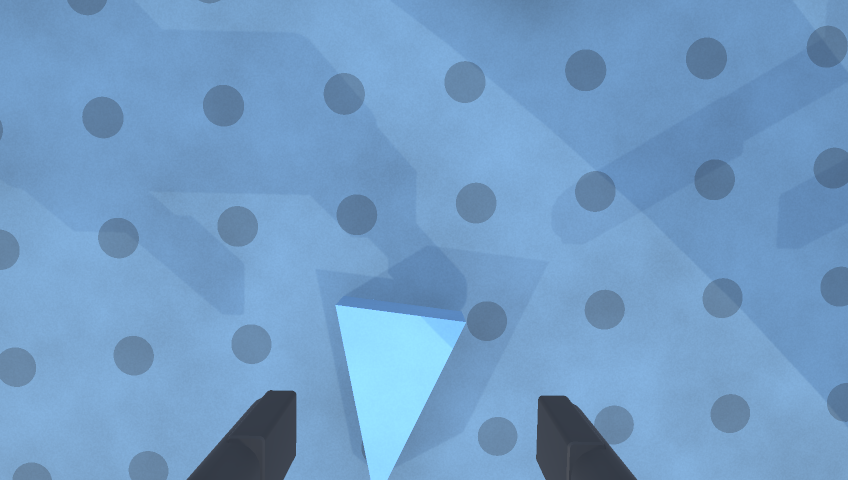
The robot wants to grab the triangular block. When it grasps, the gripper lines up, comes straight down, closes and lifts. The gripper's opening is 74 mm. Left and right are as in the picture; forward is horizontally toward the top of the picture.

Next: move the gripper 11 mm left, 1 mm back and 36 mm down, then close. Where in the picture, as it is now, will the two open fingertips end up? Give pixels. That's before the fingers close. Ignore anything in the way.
(289, 388) and (486, 392)

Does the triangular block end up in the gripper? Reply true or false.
false

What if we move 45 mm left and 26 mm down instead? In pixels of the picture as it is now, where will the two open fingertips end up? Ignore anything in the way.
(187, 393) and (395, 397)

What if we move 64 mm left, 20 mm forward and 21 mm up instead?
(36, 384) and (316, 389)

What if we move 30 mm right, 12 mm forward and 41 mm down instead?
(400, 351) and (593, 355)

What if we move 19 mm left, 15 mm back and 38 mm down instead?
(270, 423) and (465, 427)

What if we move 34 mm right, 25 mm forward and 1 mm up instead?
(406, 343) and (649, 348)

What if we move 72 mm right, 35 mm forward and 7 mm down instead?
(527, 307) and (758, 312)
